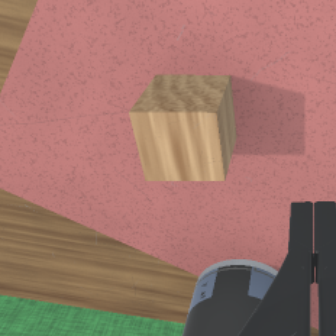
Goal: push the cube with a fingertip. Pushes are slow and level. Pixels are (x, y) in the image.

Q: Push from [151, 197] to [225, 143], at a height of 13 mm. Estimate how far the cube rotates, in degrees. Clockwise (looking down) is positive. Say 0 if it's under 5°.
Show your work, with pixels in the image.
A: In the image, it goes mostly right.
The center of mass is at [189, 126]. Projected to the push's height, it's at [192, 119].
The push's line passes below the center of mass.
Pushing right, below the center of mass, turns it counterclockwise.
Answer: -22
